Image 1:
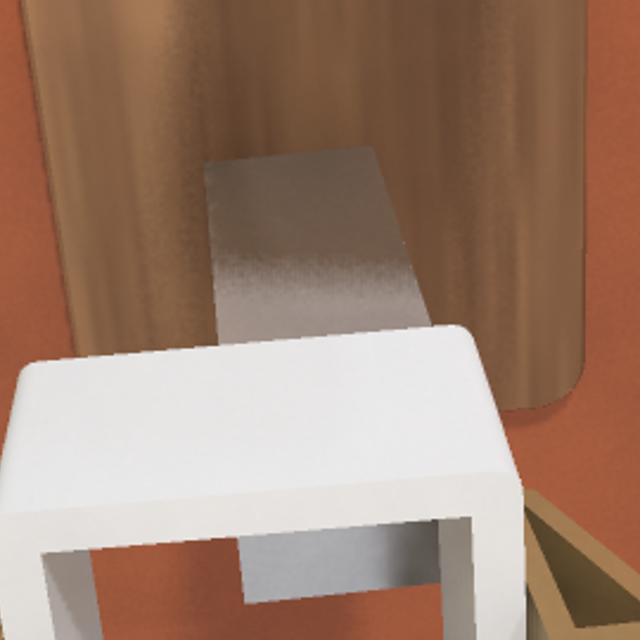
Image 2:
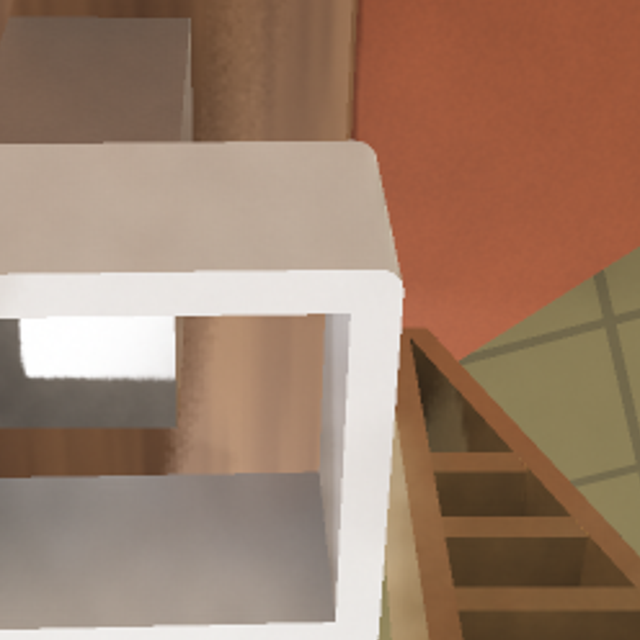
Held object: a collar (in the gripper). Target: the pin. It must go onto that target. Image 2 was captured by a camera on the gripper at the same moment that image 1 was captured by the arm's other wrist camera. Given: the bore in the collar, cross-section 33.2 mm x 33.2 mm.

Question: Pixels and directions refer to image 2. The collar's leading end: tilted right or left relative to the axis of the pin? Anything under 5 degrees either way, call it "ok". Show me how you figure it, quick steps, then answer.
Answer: Leading end at x=147, y=338
20 mm back along its center line: x=143, y=472
If it were straight, that would be at x=135, y=466
The difference has a component of 8.9 px right
At about 11.99 px/mm, that's 8.9 / 11.99 = 0.7 mm
Its tail end leans asin(0.7 / 20) = 2° that way, so its leading end points left
Answer: ok
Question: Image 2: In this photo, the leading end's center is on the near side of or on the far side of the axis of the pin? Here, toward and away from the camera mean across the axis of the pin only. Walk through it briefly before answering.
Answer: Image 2: leading end at x=147, y=338, pin at x=60, y=335
Image 1: leading end at x=262, y=529, pin at x=347, y=504
Let g be the gap along the axis, d the offset away from image 2's camera, and s the offset to the right in image 2
s ≈ 8.1 mm
In image 2 it looks -1.2 mm out along the axis: 0.54 g + 0.84 d - 0.04 s = -1.2
In image 1 it looks 0.8 mm out along the axis: 0.64 g - 0.74 d - 0.2 s = 0.8
Solving: g = 1.5 mm, d = -2.0 mm
Answer: near side
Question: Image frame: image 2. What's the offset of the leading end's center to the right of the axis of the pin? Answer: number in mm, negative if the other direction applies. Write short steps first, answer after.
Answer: Leading end at x=147, y=338, pin at x=60, y=335
Gap along the axis ≈ 1.5 mm
Pushed straight on, it lands at x=148, y=330
Its miss has a component of 86.1 px right
Scale that way ≈ 10.62 px/mm
Offset = 86.1 / 10.62 = 8.1 mm
Answer: +8.1
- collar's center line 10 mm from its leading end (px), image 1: x=267, y=603
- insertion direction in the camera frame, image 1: [-0.05, -0.39, 0.92]
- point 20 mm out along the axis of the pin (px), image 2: x=37, y=461
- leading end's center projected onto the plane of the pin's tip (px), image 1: x=261, y=518
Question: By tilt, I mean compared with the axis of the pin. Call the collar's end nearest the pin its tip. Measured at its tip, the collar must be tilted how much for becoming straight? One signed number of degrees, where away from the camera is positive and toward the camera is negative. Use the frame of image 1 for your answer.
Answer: -2°
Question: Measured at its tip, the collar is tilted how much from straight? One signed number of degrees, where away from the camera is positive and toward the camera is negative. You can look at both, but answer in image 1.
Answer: +2°
